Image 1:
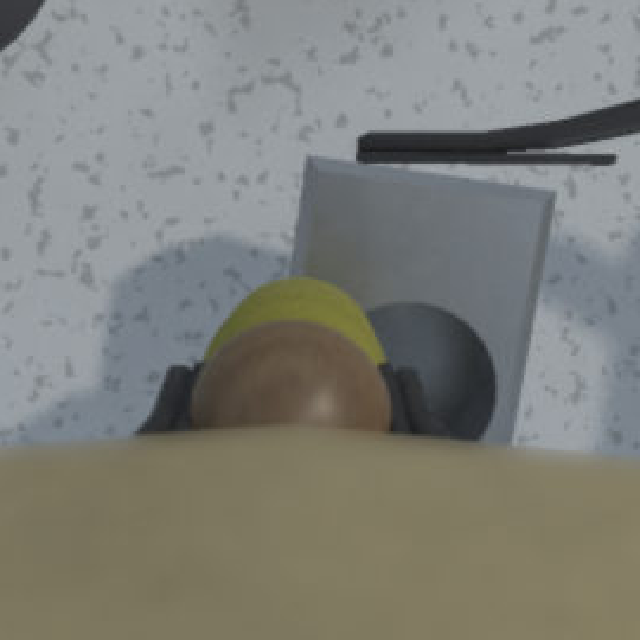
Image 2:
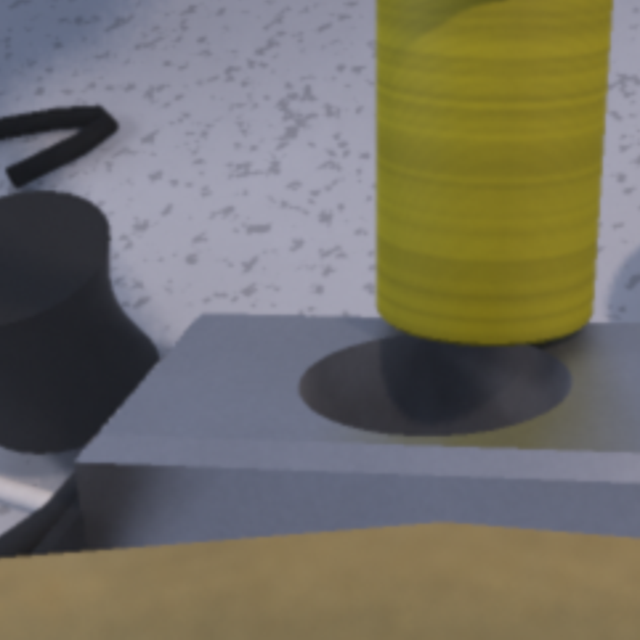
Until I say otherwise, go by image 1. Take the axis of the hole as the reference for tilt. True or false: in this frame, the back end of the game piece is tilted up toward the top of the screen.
True
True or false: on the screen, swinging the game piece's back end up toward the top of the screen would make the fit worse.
True
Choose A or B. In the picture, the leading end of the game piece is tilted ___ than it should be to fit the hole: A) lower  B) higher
A
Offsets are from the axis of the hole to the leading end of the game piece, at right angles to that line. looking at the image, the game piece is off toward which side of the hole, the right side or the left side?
the left side
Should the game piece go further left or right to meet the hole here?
right
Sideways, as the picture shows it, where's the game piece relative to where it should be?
Too far left
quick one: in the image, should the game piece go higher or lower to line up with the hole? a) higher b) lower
b
